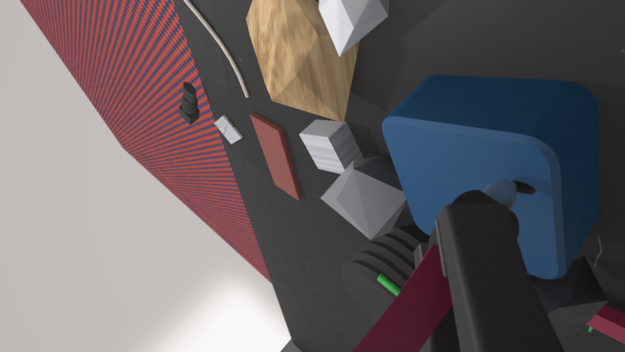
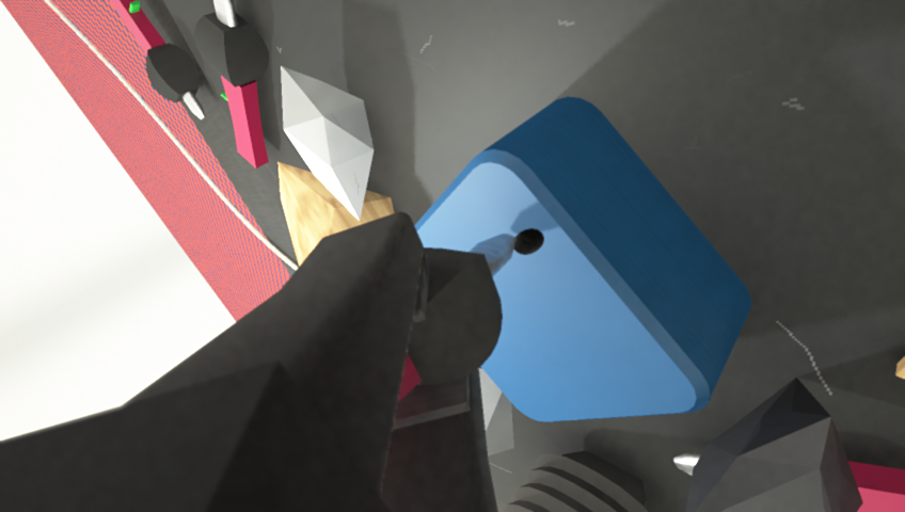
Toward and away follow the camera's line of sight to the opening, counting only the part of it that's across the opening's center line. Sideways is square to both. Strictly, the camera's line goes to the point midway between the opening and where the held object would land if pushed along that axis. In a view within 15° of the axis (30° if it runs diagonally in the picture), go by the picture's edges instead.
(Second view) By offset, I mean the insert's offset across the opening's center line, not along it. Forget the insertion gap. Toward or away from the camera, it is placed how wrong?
Too far away from the camera

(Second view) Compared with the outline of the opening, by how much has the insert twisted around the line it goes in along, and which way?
Clockwise, 32°.

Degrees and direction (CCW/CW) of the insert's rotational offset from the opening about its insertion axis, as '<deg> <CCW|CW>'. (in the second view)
32 CW

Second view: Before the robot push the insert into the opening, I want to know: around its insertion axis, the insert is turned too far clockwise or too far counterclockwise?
Too far clockwise

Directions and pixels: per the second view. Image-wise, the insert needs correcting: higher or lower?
Lower
